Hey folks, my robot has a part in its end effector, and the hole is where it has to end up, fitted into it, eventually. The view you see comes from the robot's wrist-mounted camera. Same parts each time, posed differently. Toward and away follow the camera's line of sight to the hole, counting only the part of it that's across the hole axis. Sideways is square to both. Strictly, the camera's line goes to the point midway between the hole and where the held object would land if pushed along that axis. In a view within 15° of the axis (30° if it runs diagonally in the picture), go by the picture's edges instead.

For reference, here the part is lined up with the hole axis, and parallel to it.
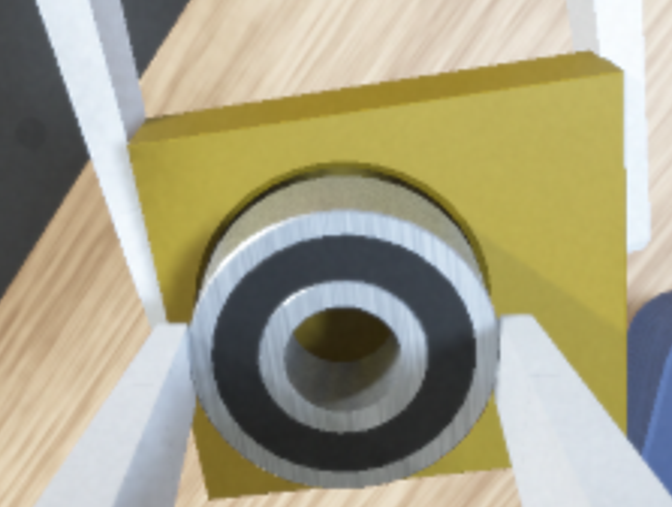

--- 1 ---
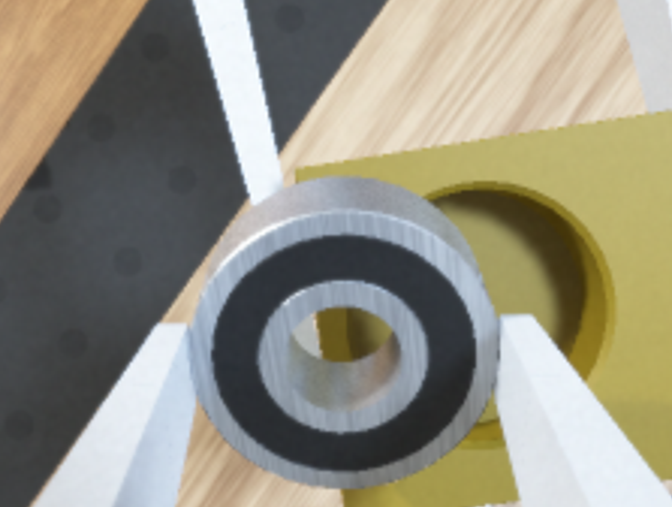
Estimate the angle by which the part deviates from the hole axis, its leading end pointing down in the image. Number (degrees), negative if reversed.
-17.8
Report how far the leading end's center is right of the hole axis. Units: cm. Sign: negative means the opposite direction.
-2.37
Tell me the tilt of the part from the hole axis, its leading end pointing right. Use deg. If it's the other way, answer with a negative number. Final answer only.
2.2
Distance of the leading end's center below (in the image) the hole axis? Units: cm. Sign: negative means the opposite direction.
-0.24
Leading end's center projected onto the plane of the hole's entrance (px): (336, 303)
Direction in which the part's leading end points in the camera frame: [0.05, -0.46, 0.89]
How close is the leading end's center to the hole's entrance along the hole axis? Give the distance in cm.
Can't tell exactly from nearly end-on: roughly 0.70 to 2.50 cm. A look from the side would settle it.

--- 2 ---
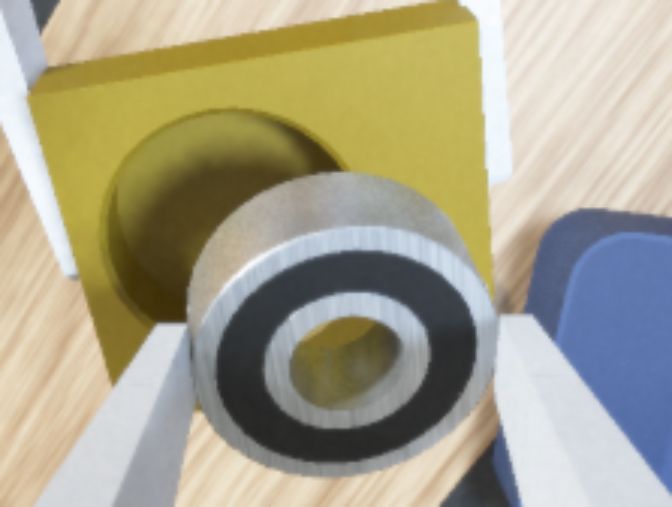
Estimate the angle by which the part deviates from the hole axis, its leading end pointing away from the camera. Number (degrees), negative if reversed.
-5.8
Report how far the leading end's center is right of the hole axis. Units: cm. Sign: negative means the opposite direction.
1.43
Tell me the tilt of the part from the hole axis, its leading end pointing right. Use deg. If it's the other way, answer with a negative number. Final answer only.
-4.7
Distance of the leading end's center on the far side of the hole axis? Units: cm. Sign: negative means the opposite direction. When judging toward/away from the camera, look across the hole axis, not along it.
0.11
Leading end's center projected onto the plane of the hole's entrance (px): (322, 244)
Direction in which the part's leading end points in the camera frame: [-0.11, -0.60, 0.79]
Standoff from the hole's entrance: 2.10 cm

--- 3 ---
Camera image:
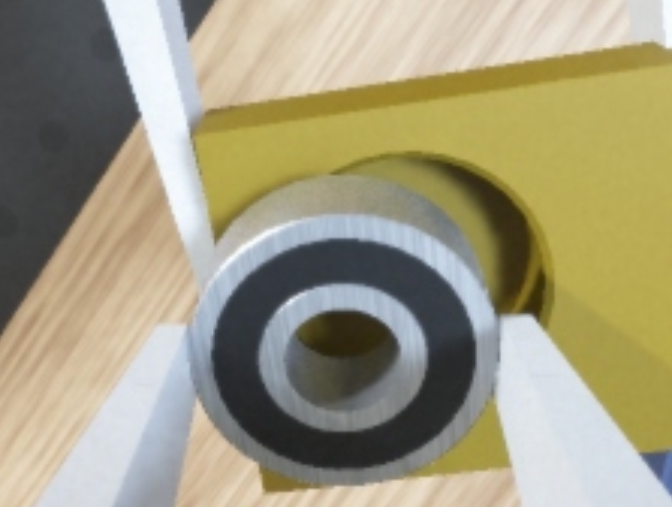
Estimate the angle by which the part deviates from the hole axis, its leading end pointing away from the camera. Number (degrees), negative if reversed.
-3.3
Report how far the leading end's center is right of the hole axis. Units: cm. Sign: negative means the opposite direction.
-0.93
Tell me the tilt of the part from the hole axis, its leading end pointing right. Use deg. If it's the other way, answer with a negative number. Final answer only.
0.5
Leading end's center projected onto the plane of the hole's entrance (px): (341, 302)
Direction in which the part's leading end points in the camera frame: [0.05, -0.50, 0.86]
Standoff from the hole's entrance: 0.35 cm

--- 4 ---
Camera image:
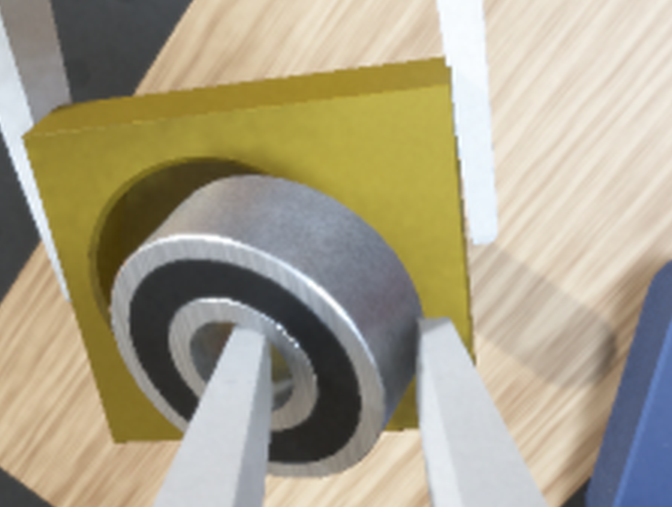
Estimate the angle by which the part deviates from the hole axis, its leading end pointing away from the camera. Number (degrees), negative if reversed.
-16.8
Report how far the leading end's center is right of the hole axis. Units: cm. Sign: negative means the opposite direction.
1.20
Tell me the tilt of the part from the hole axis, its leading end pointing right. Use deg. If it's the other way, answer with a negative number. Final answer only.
11.6
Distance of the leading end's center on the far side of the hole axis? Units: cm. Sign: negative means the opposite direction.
-1.33
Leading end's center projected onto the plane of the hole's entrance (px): (308, 245)
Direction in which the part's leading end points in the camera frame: [0.44, -0.62, 0.65]
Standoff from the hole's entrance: 2.04 cm

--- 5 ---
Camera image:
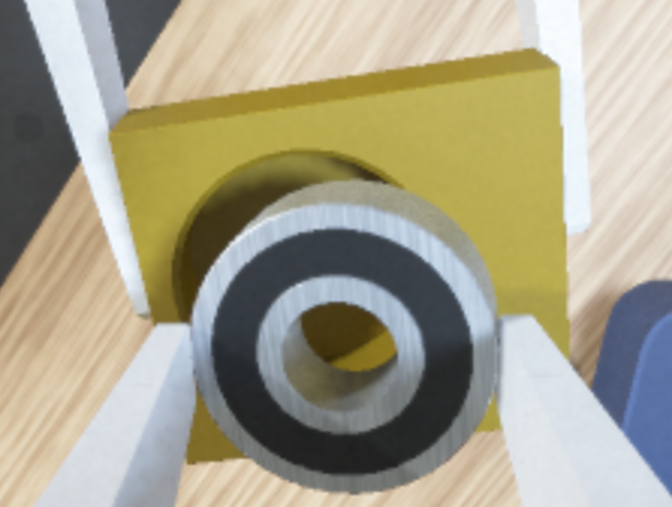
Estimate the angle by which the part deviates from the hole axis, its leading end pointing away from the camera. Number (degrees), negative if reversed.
5.0
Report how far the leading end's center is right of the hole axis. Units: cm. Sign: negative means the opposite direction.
0.73
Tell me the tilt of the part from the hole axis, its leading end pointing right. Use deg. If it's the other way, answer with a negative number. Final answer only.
8.3
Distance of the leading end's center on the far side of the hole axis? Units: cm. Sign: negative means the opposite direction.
-0.08
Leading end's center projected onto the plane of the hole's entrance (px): (351, 279)
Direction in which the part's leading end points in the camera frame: [0.19, -0.38, 0.91]
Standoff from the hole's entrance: 1.63 cm

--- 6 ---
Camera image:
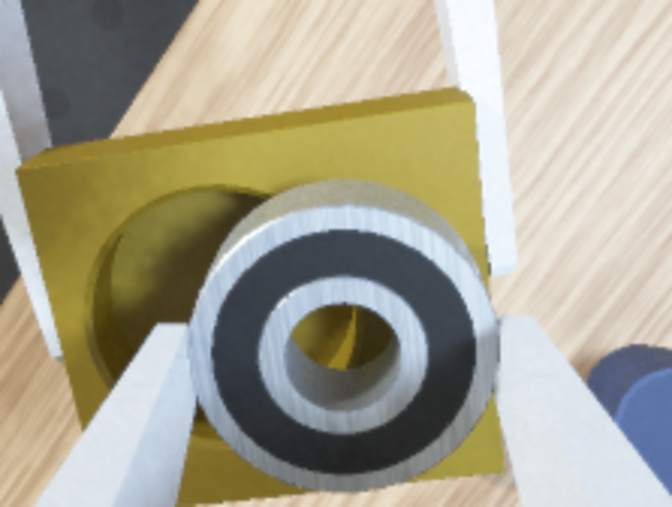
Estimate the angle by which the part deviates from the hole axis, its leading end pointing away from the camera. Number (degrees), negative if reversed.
-0.1
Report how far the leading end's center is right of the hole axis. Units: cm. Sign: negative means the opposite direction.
1.79
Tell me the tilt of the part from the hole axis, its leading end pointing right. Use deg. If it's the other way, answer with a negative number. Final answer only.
0.0
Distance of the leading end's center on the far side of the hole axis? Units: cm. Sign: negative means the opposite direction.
-0.66
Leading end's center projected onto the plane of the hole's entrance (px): (342, 303)
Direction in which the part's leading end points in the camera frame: [0.05, -0.39, 0.92]
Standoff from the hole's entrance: 0.73 cm
